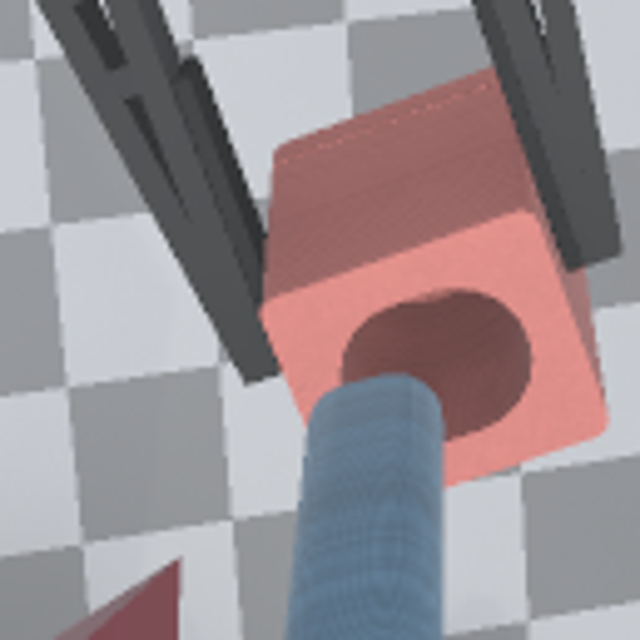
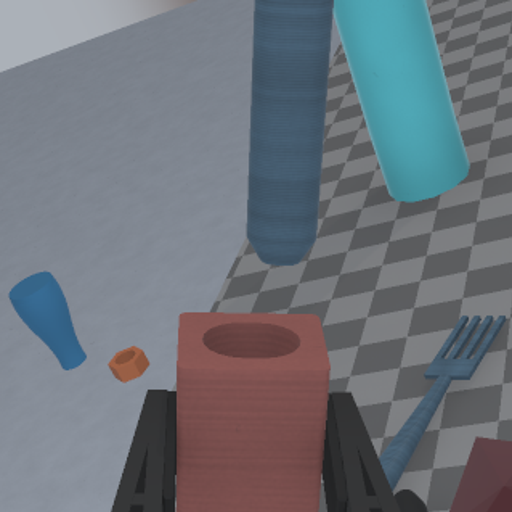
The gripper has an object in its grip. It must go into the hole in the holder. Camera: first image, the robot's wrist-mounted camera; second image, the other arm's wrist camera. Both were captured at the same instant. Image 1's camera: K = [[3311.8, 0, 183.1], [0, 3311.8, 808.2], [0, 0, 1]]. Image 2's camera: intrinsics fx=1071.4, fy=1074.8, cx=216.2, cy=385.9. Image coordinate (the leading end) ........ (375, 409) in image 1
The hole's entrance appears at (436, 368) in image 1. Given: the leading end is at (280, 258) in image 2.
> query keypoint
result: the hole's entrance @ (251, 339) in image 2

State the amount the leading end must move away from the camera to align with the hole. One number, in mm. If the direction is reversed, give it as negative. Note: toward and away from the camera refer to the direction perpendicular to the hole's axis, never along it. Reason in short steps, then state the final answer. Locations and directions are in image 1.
Image 1: leading end at (375, 409), hole at (436, 368)
Image 2: leading end at (280, 258), hole at (251, 339)
Let g be the gap along the axis, d the offset away from image 1's camera, and s the offset to the right in image 1
s ≈ -5.2 mm
In image 1 it looks 3.1 mm out along the axis: 0.38 g + 0.92 d + 0.02 s = 3.1
In image 2 it looks 13.3 mm out along the axis: 0.9 g + 0.42 d + 0.11 s = 13.3
Solving: g = 17.1 mm, d = -3.6 mm
So: +3.6

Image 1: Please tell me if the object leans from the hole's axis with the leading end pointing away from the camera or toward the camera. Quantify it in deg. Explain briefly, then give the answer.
Leading end at (375, 409)
30 mm back along its center line: (368, 540)
If it were straight, that would be at (376, 566)
The difference has a component of 26.2 px toward the camera
At about 12.01 px/mm, that's 26.2 / 12.01 = 2.2 mm
Its tail end leans asin(2.2 / 30) = 4° that way, so its leading end points away from the camera
So: 4° away

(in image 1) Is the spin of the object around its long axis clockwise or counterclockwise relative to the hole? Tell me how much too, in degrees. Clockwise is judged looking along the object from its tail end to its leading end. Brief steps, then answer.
Across its leading end, its midline runs from (336, 419) to (415, 399)
Matched to the hole, that would run from (338, 422) to (413, 396)
So it's rolled about 6° clockwise
So: 6° clockwise
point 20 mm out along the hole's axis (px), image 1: (440, 461)
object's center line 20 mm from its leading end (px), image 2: (286, 139)
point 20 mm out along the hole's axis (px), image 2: (256, 230)
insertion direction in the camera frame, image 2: [-0.02, 0.88, 0.47]
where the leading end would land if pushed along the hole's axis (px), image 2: (275, 353)
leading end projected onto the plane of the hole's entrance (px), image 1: (375, 332)
